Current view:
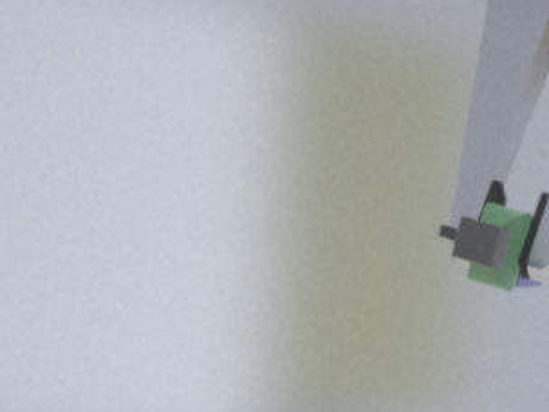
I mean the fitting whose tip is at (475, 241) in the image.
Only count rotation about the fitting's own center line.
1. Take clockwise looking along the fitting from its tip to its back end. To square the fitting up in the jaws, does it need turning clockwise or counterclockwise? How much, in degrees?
Counterclockwise, 1.7 degrees
